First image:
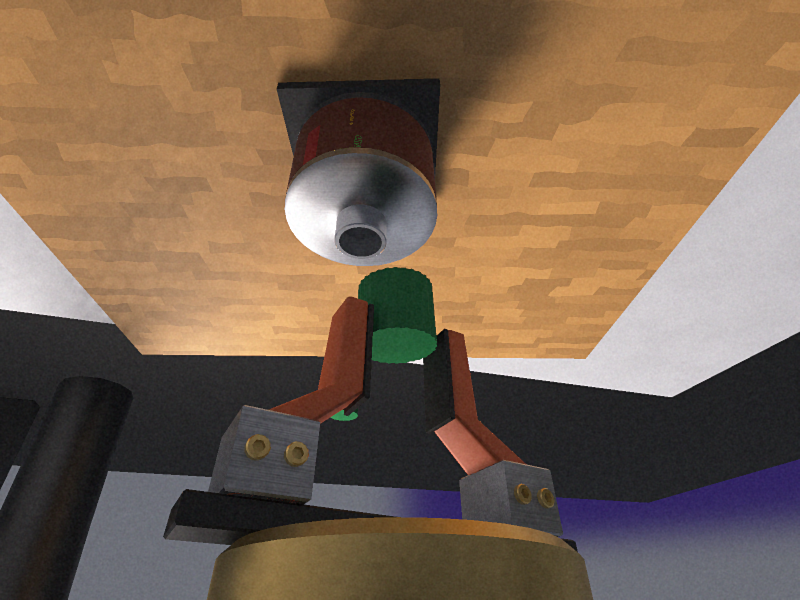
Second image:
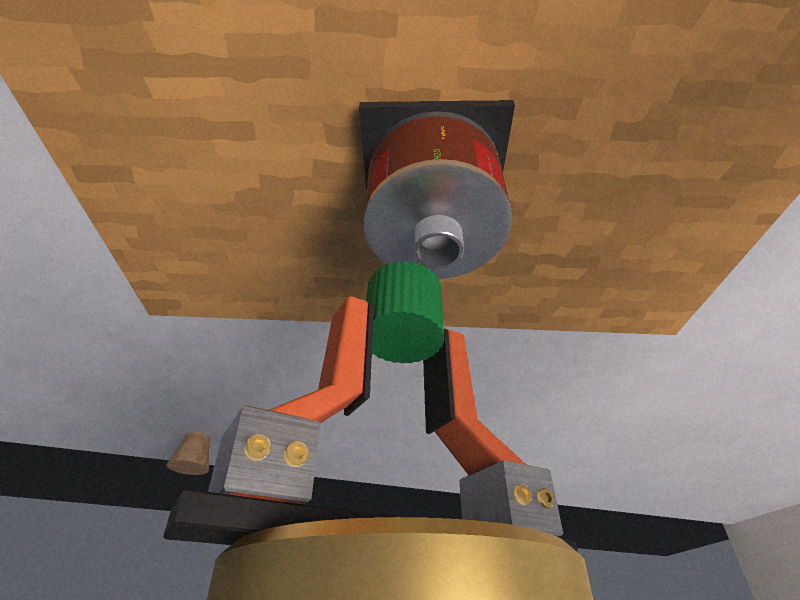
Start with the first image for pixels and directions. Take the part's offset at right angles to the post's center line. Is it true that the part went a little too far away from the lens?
Yes
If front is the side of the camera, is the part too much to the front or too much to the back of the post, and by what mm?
Too much to the back, 0.8 mm.
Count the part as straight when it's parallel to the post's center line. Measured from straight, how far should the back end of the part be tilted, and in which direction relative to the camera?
3°, toward the camera
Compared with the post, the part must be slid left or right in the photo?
Left
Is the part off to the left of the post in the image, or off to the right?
It's off to the right.
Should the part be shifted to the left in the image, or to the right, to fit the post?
It should be shifted to the left.
